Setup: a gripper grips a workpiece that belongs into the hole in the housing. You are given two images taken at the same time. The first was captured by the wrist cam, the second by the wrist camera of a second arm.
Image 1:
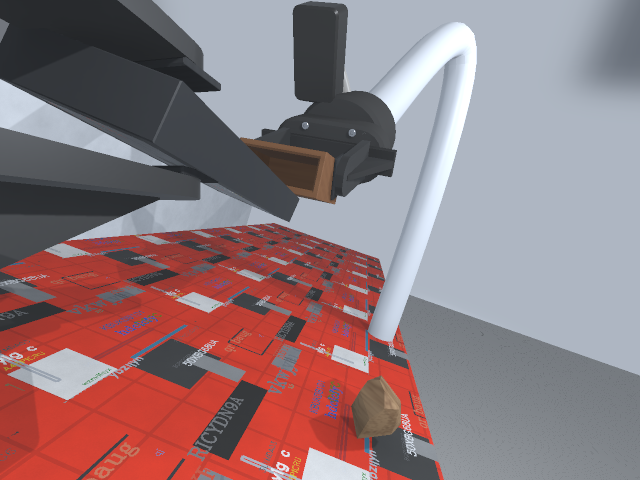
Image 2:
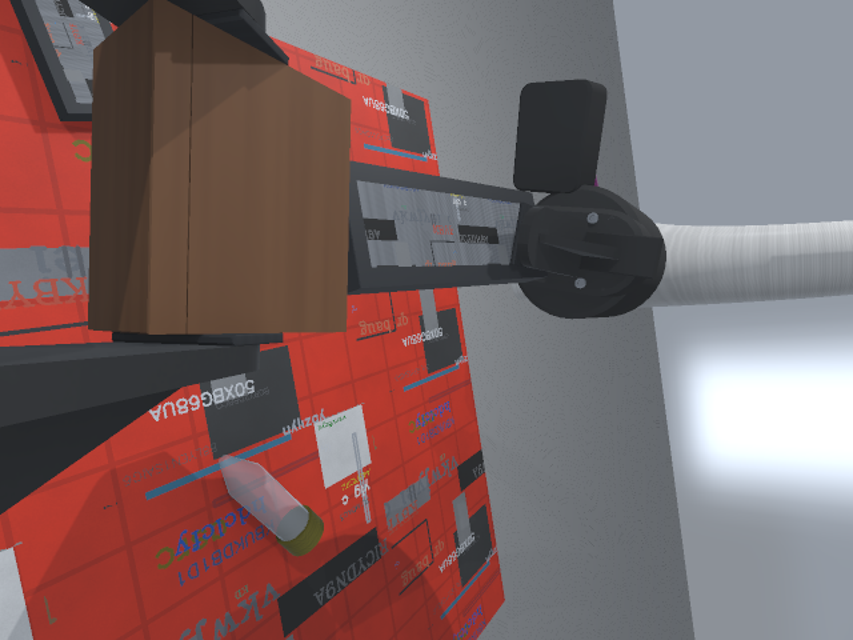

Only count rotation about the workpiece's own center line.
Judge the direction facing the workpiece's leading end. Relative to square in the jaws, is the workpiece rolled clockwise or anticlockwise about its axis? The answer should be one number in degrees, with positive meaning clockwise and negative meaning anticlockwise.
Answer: -21
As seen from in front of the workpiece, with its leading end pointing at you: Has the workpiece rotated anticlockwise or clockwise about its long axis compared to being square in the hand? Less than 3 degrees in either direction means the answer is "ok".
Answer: Anticlockwise
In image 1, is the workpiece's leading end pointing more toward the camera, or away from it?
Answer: Away
